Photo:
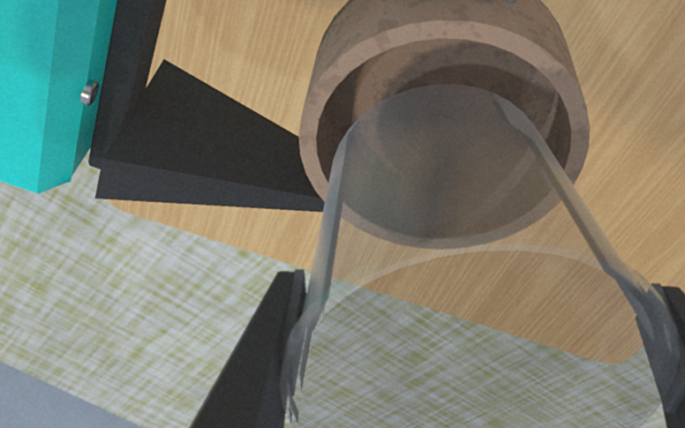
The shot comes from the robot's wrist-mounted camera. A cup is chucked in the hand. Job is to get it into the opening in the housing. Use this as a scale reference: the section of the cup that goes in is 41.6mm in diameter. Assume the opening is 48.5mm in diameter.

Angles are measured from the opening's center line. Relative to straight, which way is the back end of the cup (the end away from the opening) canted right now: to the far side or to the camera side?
Camera side
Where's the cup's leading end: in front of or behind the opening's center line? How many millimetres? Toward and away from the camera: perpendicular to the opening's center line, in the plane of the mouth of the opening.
5 mm behind
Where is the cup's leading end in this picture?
[438, 179]
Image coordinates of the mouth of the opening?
[441, 151]
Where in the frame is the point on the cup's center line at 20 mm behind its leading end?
[450, 249]
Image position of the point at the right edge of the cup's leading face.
[545, 171]
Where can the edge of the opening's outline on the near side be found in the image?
[439, 38]
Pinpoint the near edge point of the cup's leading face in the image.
[434, 84]
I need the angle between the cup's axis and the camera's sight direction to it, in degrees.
37
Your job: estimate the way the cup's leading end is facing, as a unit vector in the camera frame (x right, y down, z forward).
[-0.02, -0.61, 0.79]
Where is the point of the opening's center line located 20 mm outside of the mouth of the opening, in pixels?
[442, 225]
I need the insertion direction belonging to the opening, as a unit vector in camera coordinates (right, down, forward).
[0.07, -0.67, 0.74]
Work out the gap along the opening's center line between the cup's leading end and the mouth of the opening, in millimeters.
3
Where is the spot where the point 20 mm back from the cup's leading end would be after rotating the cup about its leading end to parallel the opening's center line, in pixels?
[439, 256]
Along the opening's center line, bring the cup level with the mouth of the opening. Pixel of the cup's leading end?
[437, 170]
